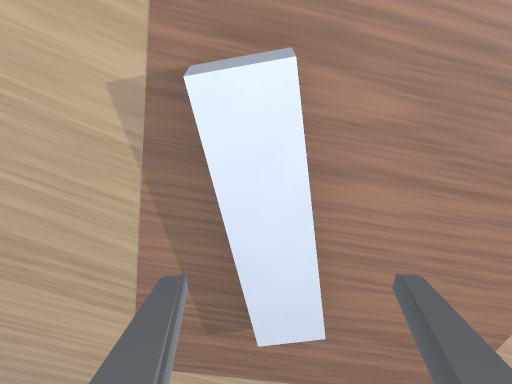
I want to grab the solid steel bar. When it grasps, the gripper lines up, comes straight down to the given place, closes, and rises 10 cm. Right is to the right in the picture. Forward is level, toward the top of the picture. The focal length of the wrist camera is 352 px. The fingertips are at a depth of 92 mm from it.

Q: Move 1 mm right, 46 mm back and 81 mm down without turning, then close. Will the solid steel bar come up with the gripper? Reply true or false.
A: true
